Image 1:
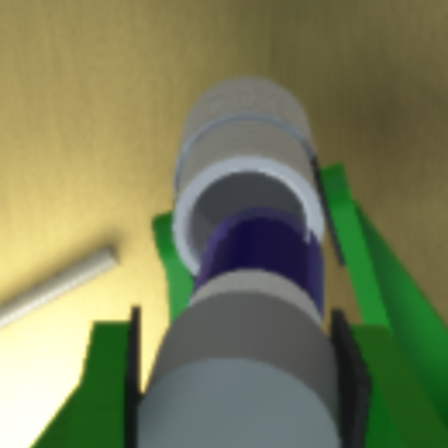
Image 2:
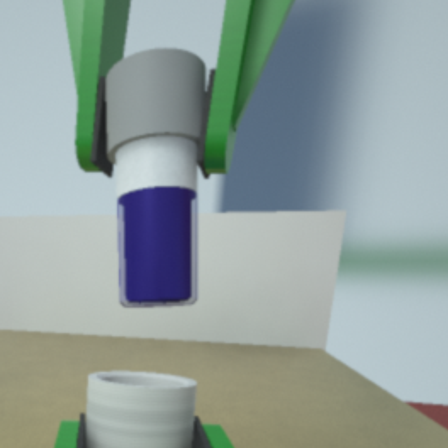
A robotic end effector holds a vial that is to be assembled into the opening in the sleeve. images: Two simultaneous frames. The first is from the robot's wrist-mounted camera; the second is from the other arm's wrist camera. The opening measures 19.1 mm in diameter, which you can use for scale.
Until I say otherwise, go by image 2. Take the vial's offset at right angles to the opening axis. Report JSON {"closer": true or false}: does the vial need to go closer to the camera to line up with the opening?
{"closer": true}
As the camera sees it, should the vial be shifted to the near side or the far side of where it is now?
the near side
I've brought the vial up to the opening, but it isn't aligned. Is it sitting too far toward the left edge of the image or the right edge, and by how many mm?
The right edge, 2.4 mm
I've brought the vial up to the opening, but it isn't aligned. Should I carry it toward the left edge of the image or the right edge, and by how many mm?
The left edge, 2.4 mm
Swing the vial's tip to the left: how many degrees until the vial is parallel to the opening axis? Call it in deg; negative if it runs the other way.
5
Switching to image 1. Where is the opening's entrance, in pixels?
[247, 228]
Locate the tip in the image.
[263, 260]
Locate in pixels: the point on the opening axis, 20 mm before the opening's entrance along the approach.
[249, 281]
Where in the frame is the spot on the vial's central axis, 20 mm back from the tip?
[253, 324]
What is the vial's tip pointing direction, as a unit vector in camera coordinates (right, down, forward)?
[0.15, -0.41, 0.90]
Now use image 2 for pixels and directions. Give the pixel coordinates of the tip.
[158, 305]
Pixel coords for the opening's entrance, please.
[142, 378]
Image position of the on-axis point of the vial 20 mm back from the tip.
[156, 211]
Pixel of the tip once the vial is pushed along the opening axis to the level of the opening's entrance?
[152, 378]
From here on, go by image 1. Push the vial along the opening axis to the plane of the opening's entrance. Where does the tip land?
[261, 219]
